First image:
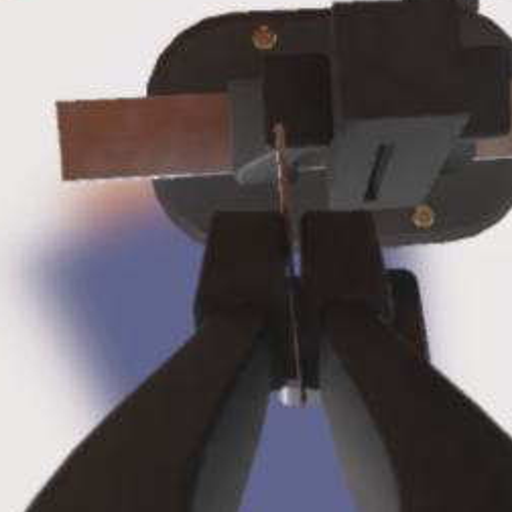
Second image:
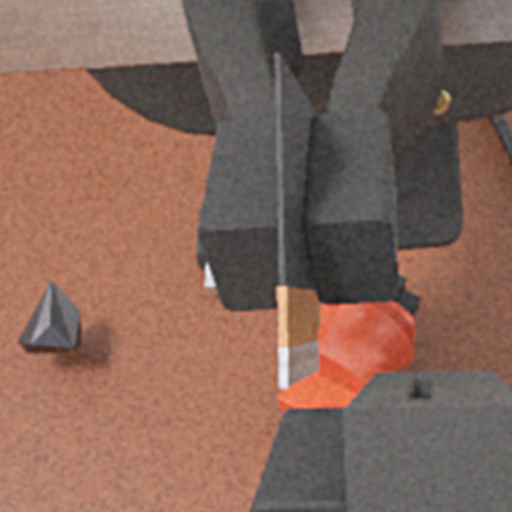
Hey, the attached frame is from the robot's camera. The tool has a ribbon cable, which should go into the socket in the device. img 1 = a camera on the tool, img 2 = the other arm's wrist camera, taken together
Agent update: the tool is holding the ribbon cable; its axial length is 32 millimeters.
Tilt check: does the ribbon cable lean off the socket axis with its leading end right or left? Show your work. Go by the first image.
Leading end at (280, 159)
30 mm back along its center line: (302, 392)
If it were straight, that would be at (295, 392)
The difference has a component of 6.6 px right
At about 8.31 px/mm, that's 6.6 / 8.31 = 0.8 mm
Its rear end leans asin(0.8 / 30) = 2° that way, so its leading end points left
Answer: left
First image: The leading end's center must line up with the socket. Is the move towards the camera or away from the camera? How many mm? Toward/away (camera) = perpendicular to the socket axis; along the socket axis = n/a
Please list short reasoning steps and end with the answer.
The first image: leading end at (280, 159), socket at (377, 176)
The second image: leading end at (301, 378), socket at (421, 386)
Let g be the gap along the axis, d the offset away from the first image's camera, and s the offset to the right in the first image
s ≈ -13.1 mm
In the first image it looks -3.6 mm out along the axis: 0.94 g + 0.33 d + 0.02 s = -3.6
In the second image it looks 1.1 mm out along the axis: 1.0 g - 0.09 d + 0.01 s = 1.1
Solving: g = 0.3 mm, d = -10.8 mm
Answer: 10.8 mm away
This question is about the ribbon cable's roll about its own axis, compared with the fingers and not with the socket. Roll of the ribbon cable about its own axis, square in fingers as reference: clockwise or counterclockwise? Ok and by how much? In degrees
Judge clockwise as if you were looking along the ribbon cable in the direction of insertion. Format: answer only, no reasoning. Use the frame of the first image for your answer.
0°
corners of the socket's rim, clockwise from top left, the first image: (380, 145), (395, 144), (376, 201), (363, 202)
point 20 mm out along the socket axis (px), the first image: (391, 313)
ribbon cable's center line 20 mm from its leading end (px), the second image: (298, 196)
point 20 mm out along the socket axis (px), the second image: (418, 184)
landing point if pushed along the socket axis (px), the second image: (301, 380)
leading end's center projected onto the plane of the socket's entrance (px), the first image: (280, 158)
